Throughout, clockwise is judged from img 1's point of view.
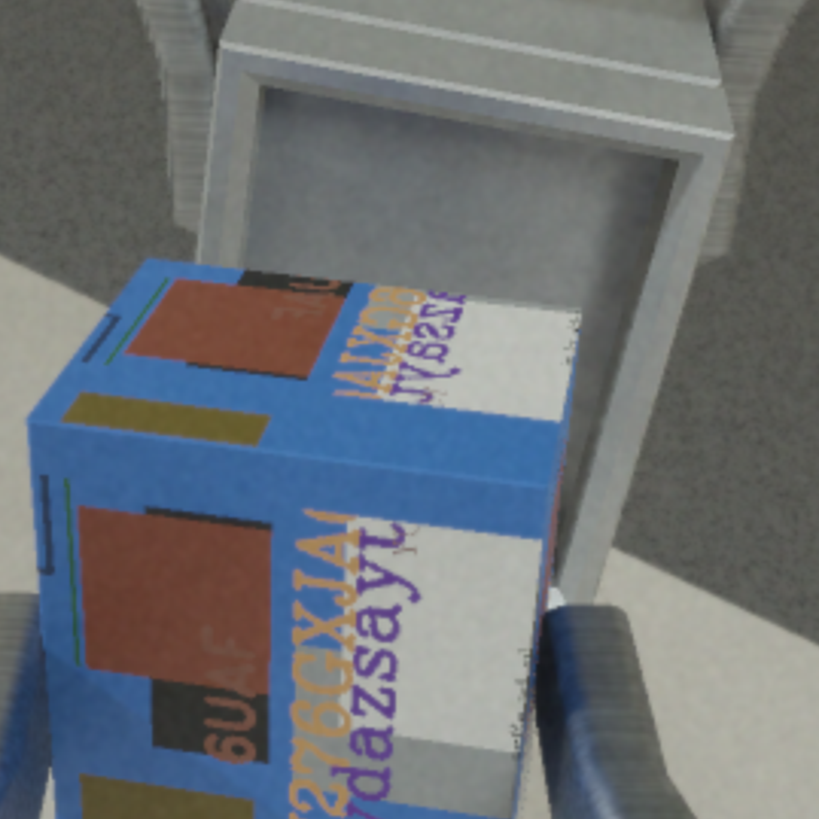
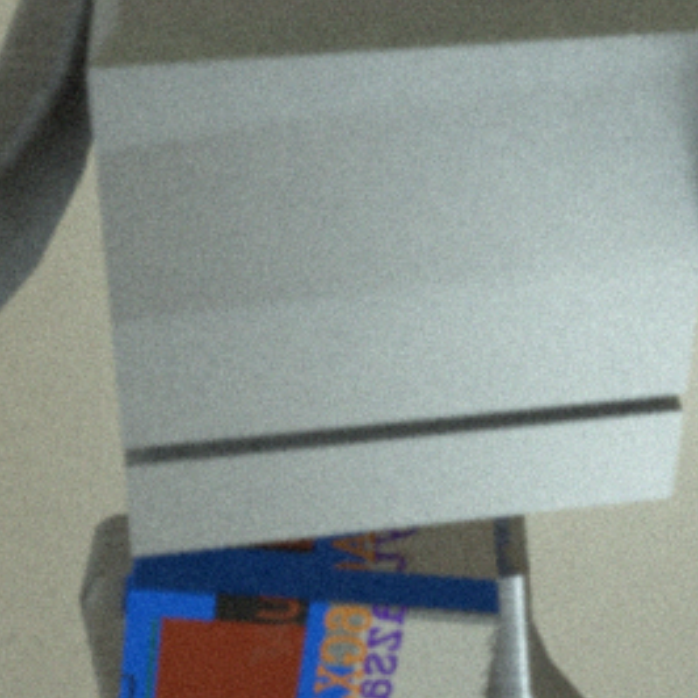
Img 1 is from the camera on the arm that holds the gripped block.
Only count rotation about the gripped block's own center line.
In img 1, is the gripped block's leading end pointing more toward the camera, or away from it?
Away
